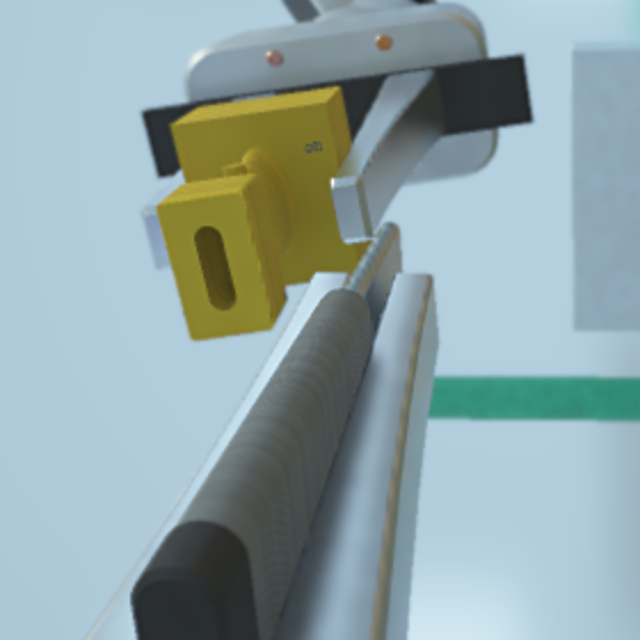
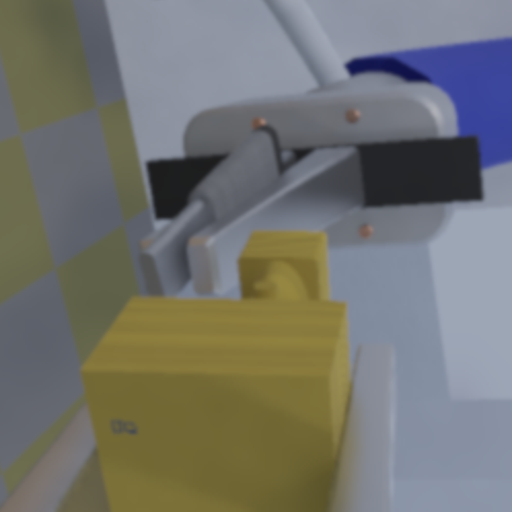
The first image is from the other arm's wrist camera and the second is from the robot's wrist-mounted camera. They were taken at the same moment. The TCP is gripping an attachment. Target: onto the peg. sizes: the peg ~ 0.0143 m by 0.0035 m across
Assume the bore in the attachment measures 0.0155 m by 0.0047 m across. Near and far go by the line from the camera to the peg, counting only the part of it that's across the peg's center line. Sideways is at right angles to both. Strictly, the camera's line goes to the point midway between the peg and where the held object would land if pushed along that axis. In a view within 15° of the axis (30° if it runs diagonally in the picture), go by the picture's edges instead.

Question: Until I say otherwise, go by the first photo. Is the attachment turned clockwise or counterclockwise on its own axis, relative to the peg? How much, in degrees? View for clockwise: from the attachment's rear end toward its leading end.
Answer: 7 degrees clockwise

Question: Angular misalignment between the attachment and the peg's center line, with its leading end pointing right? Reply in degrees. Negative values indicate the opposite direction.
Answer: +6

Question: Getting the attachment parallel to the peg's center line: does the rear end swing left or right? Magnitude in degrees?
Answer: 6 degrees right

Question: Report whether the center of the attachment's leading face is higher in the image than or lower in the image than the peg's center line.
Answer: Lower

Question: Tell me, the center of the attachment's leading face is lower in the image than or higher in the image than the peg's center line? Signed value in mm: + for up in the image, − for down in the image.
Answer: -2.4

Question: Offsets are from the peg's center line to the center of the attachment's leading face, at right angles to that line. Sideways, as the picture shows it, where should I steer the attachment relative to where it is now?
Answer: Further right
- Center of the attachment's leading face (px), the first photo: (215, 268)
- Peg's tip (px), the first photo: (391, 262)
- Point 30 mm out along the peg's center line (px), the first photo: (422, 201)
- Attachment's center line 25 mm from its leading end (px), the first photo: (254, 219)
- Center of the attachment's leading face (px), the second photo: (293, 287)
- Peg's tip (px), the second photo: (153, 283)
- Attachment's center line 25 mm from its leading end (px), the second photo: (265, 362)
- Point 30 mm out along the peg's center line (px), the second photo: (75, 369)
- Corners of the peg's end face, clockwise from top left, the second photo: (136, 253), (152, 252), (169, 312), (154, 312)
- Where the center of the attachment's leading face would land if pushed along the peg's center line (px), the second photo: (294, 285)
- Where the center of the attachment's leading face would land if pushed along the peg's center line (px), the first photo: (213, 271)

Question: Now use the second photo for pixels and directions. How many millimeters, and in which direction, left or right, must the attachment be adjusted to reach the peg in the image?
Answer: 23.3 mm, left

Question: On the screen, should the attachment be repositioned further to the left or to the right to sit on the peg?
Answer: It should be repositioned further to the left.
